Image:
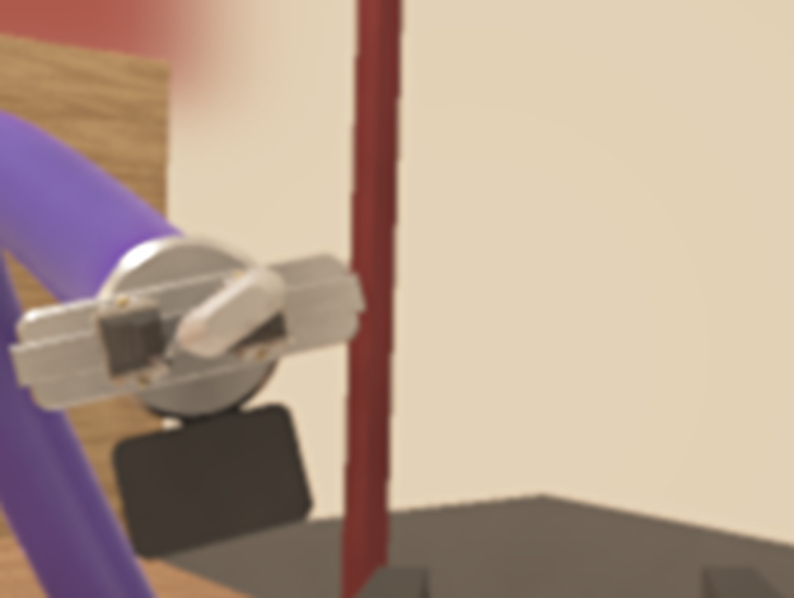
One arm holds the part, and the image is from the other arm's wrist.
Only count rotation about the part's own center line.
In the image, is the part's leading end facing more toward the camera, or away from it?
Toward
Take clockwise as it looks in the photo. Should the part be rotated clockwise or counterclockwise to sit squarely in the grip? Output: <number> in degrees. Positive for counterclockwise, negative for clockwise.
-24.1
